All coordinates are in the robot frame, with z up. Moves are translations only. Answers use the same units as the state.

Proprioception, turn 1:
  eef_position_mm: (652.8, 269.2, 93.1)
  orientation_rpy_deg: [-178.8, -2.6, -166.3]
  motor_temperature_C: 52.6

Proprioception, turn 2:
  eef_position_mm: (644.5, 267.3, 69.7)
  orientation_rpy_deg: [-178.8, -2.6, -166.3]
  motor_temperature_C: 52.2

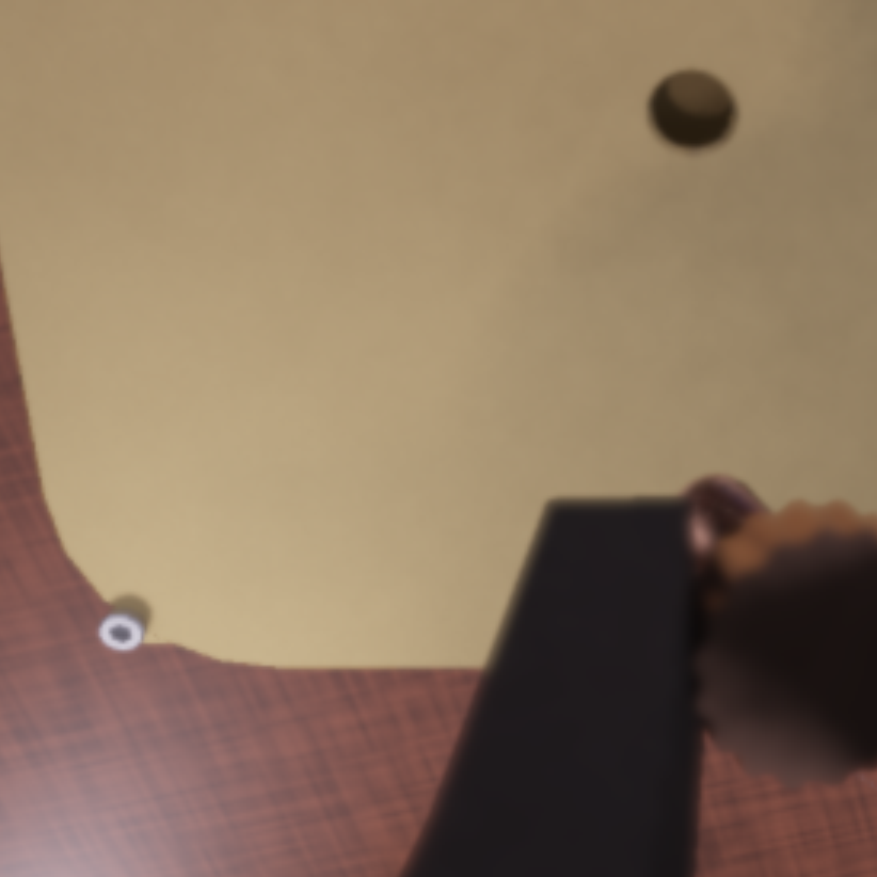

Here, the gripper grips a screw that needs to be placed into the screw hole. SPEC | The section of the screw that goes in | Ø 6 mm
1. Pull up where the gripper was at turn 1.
(652.8, 269.2, 93.1)
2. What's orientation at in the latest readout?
[-178.8, -2.6, -166.3]
